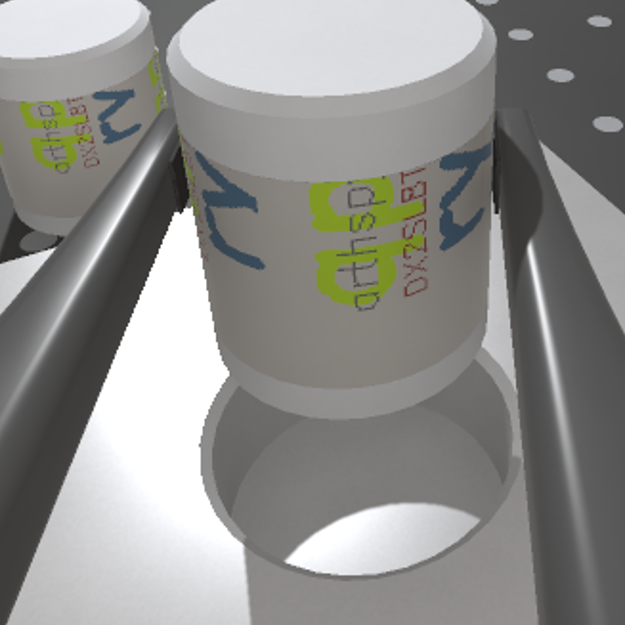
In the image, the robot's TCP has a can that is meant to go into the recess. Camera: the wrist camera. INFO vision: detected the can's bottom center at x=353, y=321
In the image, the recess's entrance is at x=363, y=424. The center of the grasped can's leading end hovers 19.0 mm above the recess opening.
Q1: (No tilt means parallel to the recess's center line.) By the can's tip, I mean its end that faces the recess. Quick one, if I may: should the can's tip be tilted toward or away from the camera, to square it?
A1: Away
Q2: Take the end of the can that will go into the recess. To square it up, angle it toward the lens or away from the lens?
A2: Away from the lens
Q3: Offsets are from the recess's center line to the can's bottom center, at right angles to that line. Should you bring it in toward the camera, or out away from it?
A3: In toward the camera
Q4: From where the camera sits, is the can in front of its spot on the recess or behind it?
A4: behind
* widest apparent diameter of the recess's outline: 304 px
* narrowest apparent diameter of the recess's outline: 248 px
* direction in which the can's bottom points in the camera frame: [0.00, 0.86, 0.50]
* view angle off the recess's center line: 39 degrees
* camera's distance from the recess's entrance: 17.0 cm
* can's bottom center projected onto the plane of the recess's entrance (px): x=359, y=394
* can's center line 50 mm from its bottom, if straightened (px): x=336, y=76
